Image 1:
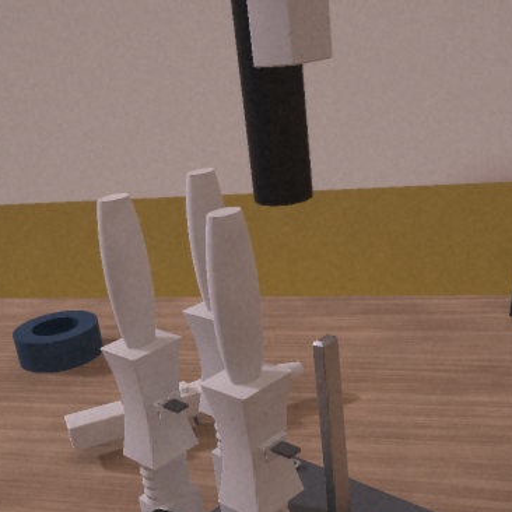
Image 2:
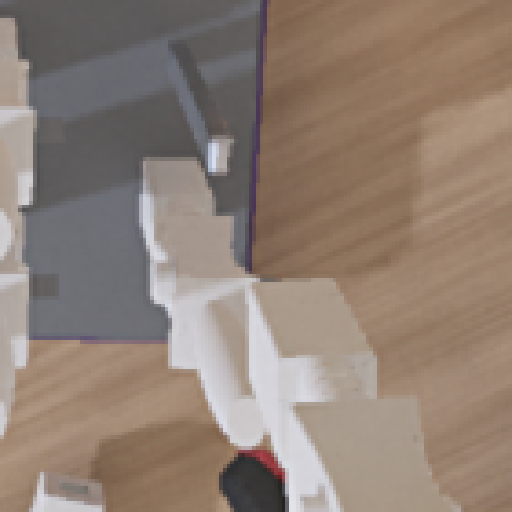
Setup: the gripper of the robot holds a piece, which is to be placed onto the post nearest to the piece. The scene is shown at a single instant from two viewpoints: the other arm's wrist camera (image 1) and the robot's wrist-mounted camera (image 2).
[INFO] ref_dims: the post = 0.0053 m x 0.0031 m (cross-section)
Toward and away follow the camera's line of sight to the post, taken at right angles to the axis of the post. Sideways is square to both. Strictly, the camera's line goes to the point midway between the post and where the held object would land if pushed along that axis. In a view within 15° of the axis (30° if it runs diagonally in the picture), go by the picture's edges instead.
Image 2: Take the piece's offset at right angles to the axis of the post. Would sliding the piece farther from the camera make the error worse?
Yes
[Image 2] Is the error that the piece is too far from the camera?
Yes
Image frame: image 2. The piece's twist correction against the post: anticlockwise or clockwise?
The twist correction is clockwise.
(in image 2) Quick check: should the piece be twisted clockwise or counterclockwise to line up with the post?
clockwise
